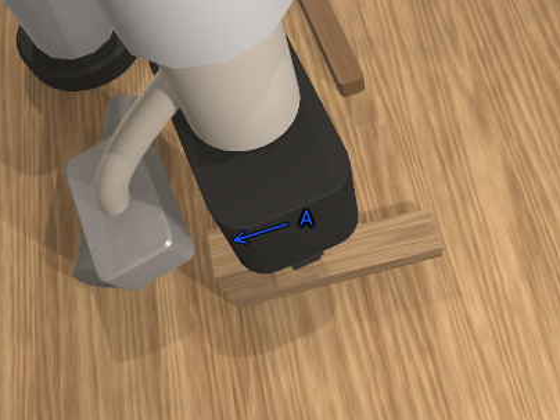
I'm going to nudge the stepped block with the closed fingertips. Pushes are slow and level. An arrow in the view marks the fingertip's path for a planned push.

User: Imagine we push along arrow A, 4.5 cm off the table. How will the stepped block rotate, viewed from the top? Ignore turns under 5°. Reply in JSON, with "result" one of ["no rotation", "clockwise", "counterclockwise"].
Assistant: {"result": "counterclockwise"}
